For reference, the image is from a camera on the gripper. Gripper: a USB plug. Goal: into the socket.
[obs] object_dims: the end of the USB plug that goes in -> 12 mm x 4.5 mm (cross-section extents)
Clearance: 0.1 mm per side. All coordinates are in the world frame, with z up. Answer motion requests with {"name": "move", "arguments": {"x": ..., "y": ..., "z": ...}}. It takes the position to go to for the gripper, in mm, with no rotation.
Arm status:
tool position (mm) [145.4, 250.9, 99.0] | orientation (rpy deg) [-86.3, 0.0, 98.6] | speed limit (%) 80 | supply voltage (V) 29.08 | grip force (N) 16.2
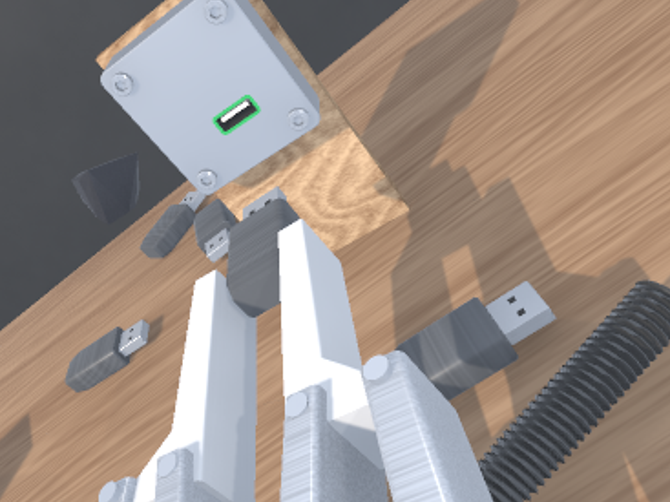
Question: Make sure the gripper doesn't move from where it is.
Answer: {"name": "move", "arguments": {"x": 145.4, "y": 250.9, "z": 99.0}}
